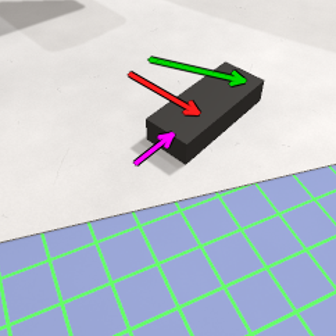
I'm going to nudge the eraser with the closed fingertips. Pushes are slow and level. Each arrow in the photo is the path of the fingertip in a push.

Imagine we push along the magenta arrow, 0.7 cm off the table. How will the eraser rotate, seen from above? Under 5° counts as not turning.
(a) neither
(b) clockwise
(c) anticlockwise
a
